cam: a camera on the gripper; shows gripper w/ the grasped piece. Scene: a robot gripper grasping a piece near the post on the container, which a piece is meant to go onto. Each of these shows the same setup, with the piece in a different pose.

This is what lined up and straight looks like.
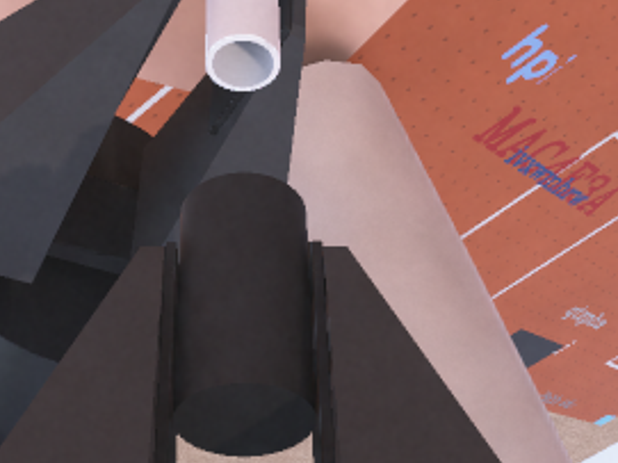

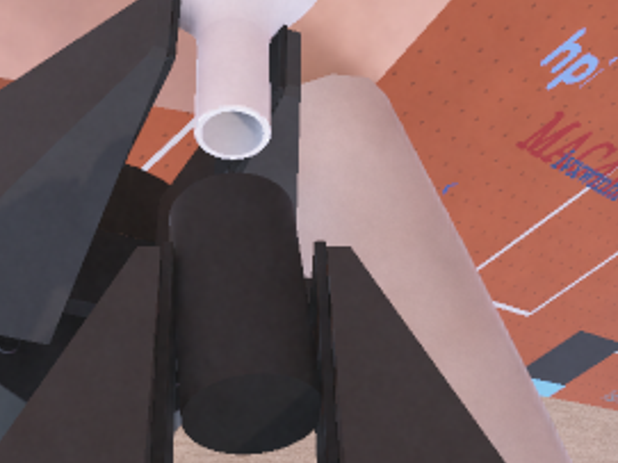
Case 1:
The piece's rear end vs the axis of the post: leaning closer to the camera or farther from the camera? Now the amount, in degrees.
closer, 2.7°
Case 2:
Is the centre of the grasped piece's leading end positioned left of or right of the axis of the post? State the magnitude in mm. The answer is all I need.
left, 0.1 mm
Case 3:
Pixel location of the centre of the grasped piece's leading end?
(231, 215)
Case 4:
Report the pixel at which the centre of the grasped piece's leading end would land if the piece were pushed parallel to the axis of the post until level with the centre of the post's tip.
(231, 111)

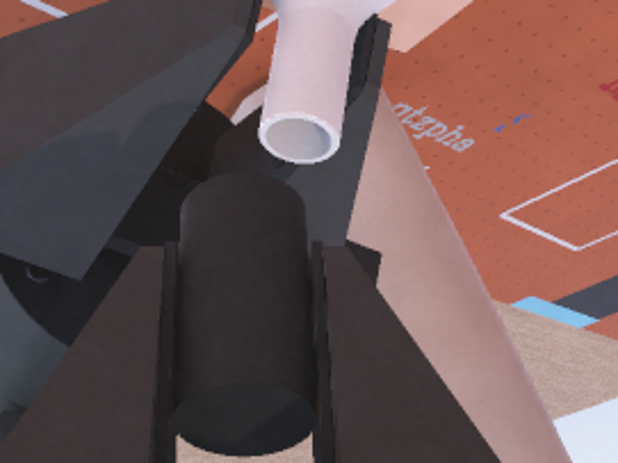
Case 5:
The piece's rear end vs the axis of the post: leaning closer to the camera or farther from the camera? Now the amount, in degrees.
closer, 8.1°
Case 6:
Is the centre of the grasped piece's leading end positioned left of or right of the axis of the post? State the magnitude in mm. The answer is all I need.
left, 5.4 mm
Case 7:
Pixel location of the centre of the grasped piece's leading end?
(243, 213)
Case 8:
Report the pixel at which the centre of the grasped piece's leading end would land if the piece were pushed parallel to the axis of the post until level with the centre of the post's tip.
(257, 138)

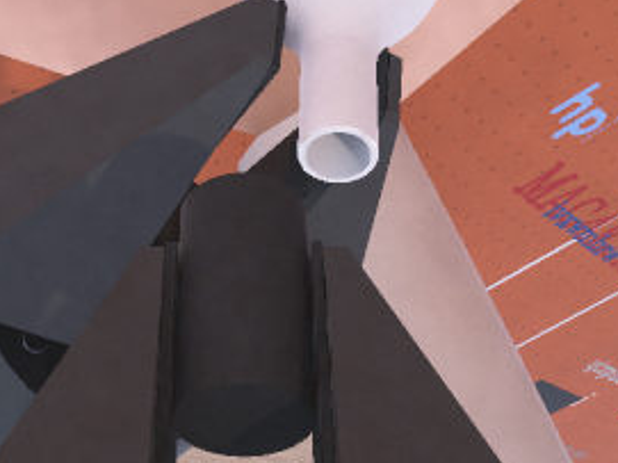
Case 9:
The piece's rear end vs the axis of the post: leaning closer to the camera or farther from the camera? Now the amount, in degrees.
farther, 0.7°
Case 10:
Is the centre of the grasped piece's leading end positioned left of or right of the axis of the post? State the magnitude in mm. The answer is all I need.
left, 12.1 mm
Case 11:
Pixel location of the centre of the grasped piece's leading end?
(243, 213)
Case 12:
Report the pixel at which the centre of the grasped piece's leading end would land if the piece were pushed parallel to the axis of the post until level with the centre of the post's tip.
(248, 151)
